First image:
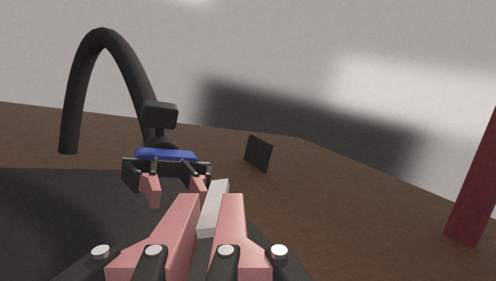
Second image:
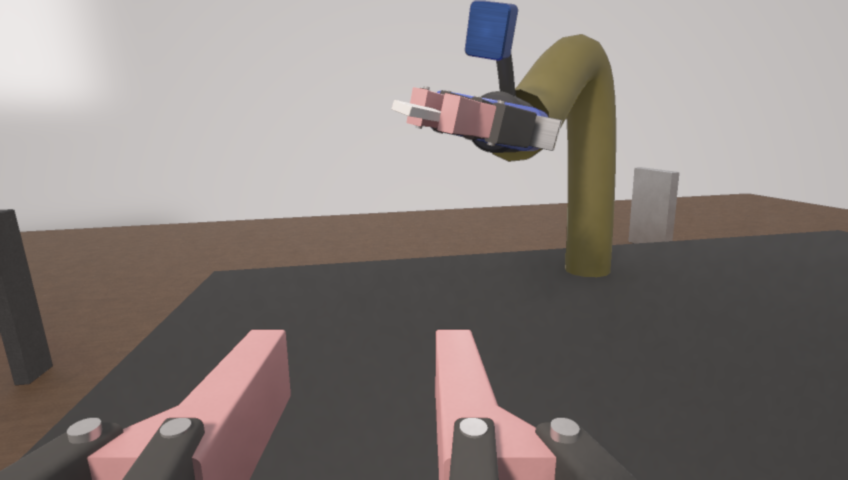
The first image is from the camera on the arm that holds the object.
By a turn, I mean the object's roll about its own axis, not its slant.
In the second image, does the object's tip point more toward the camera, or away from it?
toward
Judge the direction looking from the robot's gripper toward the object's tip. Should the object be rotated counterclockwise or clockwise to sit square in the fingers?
clockwise
